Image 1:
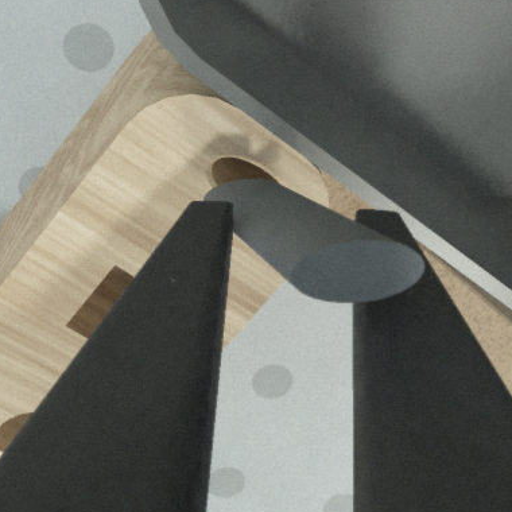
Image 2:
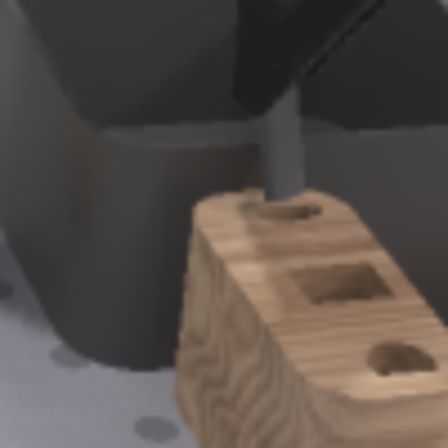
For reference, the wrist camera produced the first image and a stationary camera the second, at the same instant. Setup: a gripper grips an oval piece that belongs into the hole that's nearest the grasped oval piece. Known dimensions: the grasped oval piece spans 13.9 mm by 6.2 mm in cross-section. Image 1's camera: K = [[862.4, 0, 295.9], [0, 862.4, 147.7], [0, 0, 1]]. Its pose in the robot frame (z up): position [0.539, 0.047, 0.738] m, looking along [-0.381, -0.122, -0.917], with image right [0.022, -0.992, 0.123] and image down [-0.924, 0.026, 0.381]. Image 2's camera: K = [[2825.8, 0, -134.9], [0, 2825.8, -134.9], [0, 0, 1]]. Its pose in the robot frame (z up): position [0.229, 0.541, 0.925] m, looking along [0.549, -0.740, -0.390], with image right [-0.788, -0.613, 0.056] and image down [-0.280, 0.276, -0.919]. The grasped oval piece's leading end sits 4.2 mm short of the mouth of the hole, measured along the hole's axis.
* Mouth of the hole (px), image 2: (286, 210)
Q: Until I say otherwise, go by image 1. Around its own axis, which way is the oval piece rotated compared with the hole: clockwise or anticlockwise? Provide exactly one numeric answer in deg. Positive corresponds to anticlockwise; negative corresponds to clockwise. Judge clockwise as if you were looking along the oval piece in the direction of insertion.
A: 37
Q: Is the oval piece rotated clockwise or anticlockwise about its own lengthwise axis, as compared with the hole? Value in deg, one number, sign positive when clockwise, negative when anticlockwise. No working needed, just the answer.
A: -37
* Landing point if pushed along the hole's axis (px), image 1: (245, 187)
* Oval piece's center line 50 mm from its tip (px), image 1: (352, 267)
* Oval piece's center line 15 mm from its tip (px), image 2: (279, 129)
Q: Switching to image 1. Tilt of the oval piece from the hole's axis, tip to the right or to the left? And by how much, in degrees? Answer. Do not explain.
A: Left, 11°
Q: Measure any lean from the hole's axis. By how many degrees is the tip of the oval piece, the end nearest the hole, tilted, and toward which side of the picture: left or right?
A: 11° to the left
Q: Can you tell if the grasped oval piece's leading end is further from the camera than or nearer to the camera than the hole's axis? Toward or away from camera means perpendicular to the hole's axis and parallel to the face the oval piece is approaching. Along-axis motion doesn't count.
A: Nearer
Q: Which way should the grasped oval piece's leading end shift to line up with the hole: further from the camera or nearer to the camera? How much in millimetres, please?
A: Further, 0.6 mm
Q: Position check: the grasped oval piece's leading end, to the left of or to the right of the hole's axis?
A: Left
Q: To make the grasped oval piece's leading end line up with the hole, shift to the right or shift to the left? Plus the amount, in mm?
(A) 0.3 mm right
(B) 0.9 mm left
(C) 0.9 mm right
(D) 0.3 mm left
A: C
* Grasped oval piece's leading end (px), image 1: (247, 198)
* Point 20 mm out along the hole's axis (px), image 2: (297, 131)
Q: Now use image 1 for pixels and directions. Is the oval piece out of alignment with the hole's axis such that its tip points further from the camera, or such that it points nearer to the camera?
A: Further
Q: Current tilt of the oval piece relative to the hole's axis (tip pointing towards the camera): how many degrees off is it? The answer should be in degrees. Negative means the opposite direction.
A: -16
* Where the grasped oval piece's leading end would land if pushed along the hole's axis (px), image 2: (282, 211)
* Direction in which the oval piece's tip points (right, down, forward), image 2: [0.09, 0.99, 0.10]
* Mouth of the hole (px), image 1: (251, 189)
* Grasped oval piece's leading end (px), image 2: (284, 195)
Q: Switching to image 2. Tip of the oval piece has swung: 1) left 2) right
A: 2
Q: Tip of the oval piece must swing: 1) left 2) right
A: 1
